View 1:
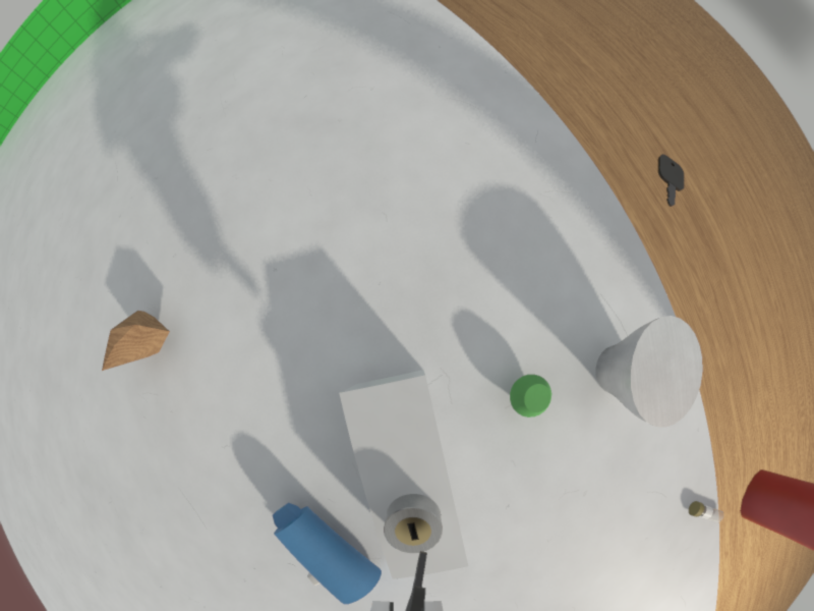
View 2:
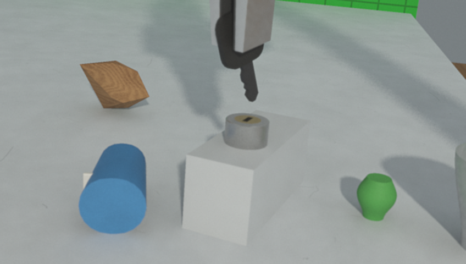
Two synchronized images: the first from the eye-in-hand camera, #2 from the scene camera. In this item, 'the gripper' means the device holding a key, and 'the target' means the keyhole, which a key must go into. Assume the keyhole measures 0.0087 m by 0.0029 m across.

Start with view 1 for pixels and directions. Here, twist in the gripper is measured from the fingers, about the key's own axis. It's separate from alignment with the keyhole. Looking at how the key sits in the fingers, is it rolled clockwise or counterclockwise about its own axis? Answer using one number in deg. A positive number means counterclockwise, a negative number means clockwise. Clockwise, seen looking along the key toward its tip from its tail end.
-8

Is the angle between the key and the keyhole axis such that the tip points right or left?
Right

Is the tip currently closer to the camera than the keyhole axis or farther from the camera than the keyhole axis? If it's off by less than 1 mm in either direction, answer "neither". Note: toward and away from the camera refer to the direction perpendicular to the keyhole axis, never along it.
Farther

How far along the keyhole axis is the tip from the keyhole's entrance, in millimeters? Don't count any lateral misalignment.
11.6 mm

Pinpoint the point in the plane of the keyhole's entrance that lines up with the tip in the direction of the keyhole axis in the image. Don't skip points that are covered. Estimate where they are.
(422, 537)

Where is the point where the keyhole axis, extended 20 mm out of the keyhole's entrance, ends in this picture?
(412, 560)

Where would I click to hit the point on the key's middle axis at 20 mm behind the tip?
(415, 596)

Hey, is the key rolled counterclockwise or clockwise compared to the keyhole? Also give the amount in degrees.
Clockwise, 22°

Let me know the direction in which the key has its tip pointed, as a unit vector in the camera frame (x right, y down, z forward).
[0.16, -0.13, 0.98]

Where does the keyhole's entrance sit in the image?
(413, 531)

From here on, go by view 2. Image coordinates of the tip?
(252, 100)

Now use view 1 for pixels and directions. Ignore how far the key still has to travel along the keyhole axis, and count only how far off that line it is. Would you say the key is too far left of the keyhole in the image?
No

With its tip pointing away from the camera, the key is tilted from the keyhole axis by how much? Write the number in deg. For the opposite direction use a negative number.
-16

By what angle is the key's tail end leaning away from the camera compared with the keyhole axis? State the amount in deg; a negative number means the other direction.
+16

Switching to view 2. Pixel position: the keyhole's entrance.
(247, 119)

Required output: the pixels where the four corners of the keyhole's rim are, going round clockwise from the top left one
(241, 120), (248, 116), (253, 117), (247, 122)

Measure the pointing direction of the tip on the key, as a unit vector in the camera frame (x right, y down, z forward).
[0.19, 0.87, 0.45]

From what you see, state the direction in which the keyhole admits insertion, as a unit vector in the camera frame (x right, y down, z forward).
[-0.08, 0.94, 0.32]

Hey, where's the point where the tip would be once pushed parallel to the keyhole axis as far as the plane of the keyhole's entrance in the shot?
(250, 122)

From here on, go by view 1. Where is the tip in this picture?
(422, 553)

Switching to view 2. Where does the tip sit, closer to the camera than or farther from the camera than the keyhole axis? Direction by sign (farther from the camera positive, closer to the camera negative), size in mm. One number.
-4.5

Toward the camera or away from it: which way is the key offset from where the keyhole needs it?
Toward
